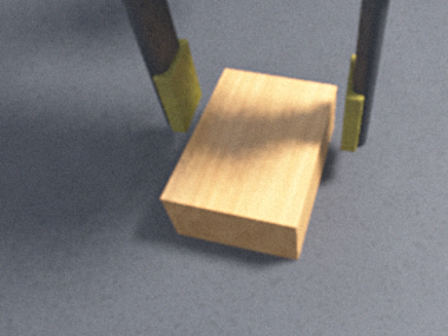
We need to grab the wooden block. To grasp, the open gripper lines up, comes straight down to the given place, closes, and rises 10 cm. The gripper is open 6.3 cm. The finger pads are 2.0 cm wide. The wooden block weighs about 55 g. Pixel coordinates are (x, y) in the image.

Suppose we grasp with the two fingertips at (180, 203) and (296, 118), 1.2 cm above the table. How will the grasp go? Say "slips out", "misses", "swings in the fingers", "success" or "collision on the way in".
collision on the way in
